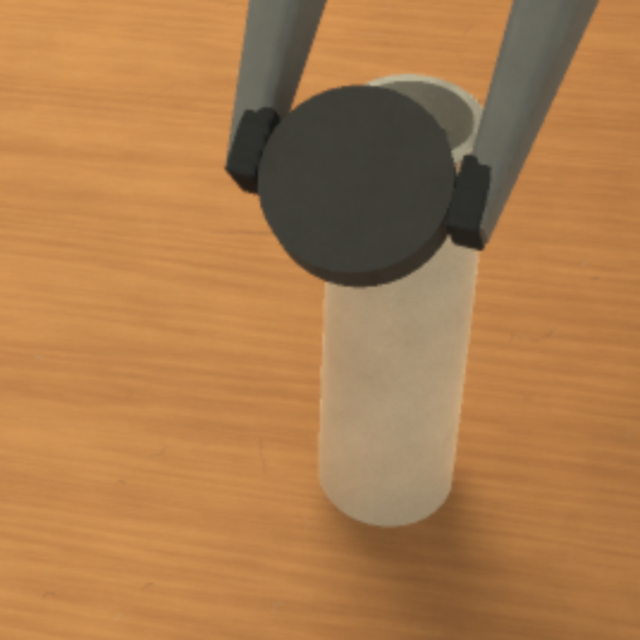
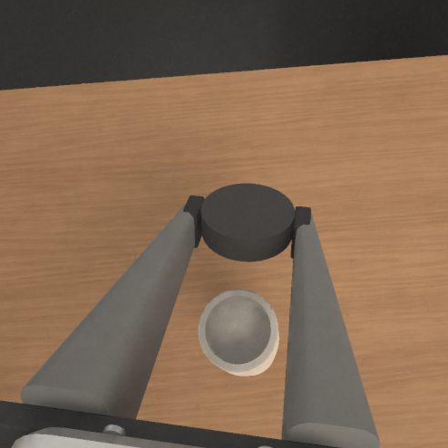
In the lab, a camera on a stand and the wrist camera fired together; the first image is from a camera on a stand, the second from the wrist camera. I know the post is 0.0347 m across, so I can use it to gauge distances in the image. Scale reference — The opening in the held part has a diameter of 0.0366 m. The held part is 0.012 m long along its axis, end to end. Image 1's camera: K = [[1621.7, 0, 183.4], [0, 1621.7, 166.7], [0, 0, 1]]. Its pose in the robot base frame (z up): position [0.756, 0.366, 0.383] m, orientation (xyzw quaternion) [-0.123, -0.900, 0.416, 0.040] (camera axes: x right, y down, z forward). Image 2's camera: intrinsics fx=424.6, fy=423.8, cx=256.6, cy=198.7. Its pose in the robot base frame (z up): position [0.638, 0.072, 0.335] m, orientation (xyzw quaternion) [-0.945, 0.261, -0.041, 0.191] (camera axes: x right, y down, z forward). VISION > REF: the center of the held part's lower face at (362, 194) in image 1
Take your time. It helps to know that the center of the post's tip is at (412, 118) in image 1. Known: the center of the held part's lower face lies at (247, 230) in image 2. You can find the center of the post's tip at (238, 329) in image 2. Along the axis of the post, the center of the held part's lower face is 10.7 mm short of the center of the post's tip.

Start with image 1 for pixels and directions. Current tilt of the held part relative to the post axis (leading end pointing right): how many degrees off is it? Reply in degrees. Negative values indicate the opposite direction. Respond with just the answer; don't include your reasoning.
8
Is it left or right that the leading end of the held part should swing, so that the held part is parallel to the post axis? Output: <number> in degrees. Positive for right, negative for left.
-8
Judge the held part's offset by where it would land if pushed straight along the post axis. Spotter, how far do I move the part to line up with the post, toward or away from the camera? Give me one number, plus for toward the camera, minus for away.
-40.1 mm
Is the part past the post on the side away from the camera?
No
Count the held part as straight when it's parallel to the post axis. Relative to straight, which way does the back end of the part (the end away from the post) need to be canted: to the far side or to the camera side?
Far side
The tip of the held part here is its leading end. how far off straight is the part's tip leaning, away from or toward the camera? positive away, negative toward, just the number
+31°
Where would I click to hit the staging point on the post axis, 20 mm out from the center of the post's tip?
(418, 48)
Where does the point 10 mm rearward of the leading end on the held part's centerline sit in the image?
(356, 180)
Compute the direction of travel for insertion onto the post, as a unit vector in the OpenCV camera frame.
[0.03, 0.76, 0.65]
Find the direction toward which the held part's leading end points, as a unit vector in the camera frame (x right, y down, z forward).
[0.23, 0.32, 0.92]
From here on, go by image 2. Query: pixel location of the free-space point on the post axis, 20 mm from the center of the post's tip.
(234, 323)
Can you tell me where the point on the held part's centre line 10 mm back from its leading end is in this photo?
(247, 212)
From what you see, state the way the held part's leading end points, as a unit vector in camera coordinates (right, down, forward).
[-0.04, 0.81, 0.58]
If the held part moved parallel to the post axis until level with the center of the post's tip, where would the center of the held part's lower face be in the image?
(248, 237)
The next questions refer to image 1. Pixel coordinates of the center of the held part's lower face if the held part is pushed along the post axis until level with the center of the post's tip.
(360, 232)
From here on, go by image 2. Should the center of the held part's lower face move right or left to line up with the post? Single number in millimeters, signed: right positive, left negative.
-4.1
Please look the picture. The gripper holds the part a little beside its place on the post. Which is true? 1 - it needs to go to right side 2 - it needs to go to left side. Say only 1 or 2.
2
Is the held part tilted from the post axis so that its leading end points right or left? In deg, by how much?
4° left
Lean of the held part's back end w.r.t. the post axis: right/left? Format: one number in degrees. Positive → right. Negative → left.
4
